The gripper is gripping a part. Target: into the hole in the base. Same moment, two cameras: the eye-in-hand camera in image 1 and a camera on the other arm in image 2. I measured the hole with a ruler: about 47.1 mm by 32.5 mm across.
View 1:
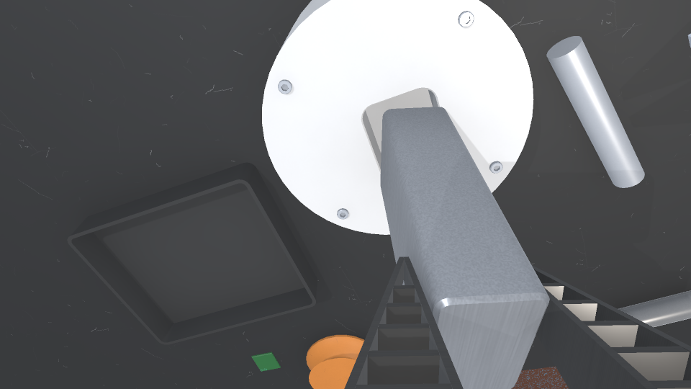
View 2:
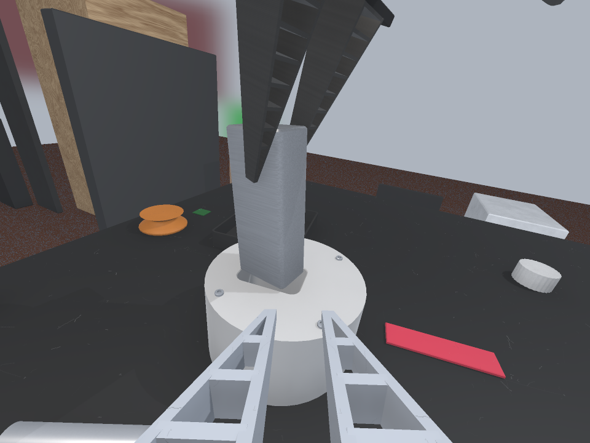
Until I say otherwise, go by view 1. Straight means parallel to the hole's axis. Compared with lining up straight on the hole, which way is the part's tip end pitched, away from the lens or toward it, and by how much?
Toward the lens, 5°
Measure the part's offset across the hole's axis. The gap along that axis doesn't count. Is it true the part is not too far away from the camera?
No
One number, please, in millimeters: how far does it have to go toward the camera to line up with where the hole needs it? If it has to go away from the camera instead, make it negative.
+1 mm
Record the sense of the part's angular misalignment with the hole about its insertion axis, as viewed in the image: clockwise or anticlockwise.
clockwise
